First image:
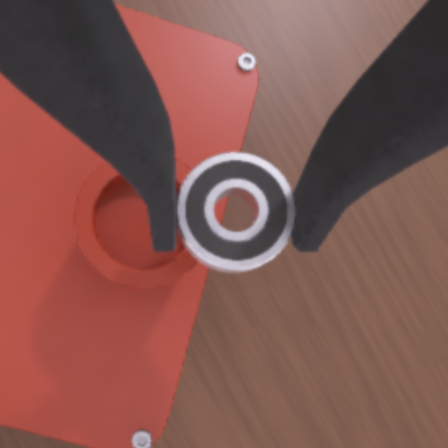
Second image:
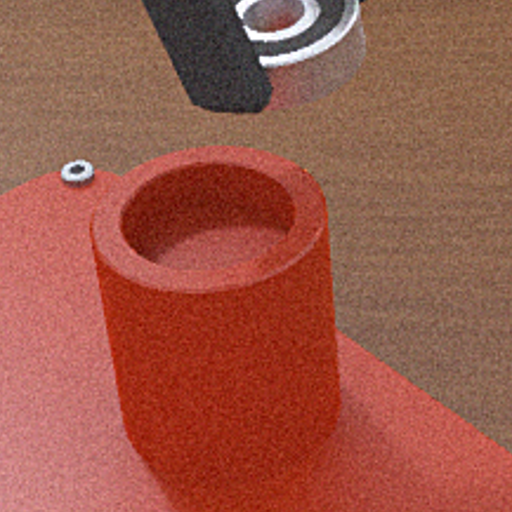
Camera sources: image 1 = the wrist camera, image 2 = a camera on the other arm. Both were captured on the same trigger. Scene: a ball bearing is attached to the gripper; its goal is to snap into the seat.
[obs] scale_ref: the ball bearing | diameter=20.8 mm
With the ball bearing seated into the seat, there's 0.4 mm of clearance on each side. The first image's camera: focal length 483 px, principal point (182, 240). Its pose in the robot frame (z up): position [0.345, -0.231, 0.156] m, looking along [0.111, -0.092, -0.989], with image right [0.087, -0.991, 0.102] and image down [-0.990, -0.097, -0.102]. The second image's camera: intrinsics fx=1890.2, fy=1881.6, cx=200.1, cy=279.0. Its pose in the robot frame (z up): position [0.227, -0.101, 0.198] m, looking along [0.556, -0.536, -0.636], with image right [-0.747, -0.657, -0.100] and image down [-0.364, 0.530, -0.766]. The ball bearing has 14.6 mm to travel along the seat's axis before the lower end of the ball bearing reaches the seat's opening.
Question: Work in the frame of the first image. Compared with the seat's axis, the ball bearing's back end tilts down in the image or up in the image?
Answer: up

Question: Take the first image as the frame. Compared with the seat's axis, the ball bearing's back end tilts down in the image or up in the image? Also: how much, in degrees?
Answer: 2 degrees up

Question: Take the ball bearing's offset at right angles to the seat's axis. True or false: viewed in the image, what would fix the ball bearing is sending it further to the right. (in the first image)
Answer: False

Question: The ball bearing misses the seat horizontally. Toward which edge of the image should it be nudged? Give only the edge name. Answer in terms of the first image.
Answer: left

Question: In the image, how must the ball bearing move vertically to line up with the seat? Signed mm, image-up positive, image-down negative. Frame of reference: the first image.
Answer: +2 mm

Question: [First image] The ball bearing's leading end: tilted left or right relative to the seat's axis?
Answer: right
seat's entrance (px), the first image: (144, 217)
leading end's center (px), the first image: (232, 217)
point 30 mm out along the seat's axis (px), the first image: (149, 188)
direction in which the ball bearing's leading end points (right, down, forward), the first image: [0.00, 0.14, 0.99]
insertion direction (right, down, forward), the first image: [-0.10, 0.10, 0.99]
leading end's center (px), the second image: (282, 57)
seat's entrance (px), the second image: (207, 213)
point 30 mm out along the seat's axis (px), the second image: (182, 8)
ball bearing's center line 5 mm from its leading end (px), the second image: (276, 25)
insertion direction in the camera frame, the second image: [0.10, 0.77, 0.64]
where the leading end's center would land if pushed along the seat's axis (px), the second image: (290, 151)
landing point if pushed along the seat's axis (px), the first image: (218, 227)

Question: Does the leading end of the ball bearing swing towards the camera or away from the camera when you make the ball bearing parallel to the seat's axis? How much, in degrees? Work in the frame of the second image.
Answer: 3 degrees towards

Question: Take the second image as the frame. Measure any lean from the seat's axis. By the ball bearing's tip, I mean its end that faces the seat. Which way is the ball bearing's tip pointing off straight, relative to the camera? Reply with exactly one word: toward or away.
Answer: away
